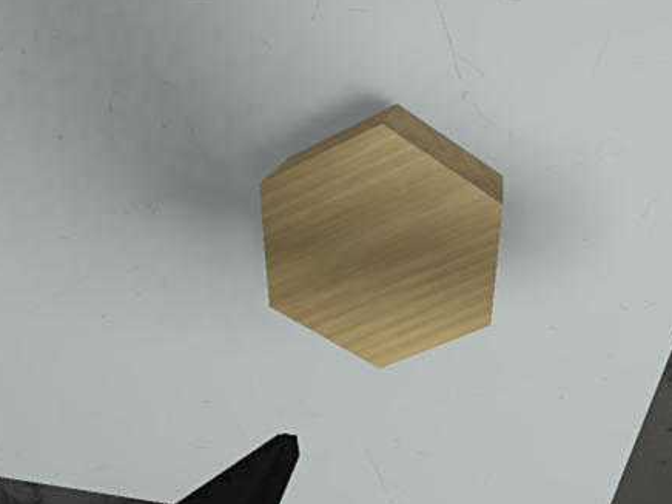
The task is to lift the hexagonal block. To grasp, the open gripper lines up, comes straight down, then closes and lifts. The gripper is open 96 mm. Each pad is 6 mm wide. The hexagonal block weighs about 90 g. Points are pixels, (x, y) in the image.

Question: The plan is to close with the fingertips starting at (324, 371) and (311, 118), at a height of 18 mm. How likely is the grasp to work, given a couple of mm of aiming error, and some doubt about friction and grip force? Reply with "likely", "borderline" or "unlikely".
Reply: borderline
